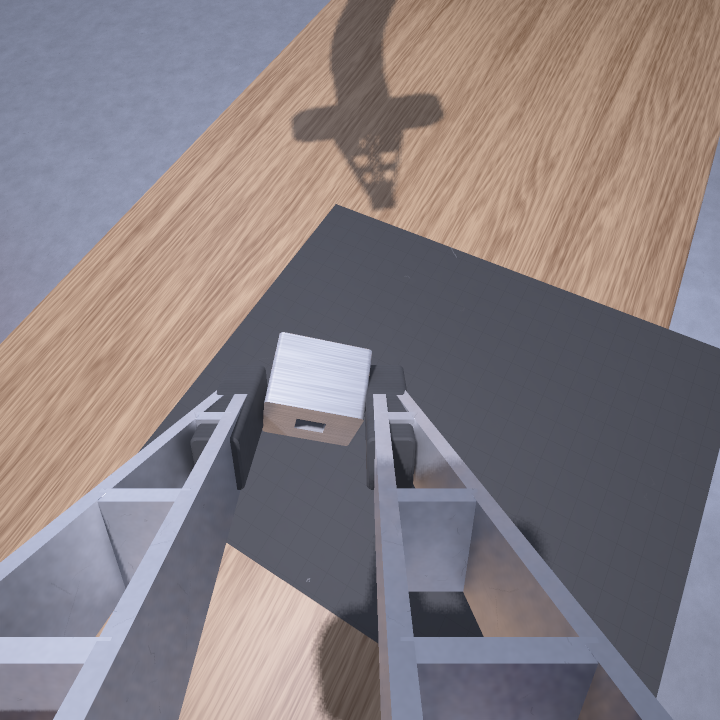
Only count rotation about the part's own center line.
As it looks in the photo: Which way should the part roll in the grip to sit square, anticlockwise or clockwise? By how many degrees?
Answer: 11° anticlockwise
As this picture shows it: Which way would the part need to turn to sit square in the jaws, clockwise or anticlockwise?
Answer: anticlockwise
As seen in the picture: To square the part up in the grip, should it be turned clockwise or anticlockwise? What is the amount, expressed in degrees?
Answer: 11° anticlockwise
